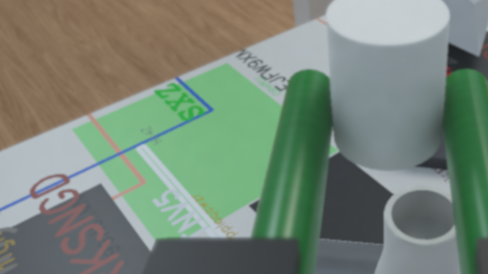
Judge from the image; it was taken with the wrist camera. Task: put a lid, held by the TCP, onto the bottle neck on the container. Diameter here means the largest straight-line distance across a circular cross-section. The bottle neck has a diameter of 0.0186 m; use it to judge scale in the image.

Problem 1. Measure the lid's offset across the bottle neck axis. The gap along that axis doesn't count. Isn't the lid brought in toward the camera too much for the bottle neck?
Yes
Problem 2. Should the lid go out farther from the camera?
Yes
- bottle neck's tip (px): (423, 213)
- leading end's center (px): (387, 133)
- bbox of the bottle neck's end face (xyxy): [384, 184, 463, 245]
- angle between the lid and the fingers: 90°
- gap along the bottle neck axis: 25 mm
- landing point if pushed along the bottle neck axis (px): (387, 217)
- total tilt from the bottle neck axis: 0°
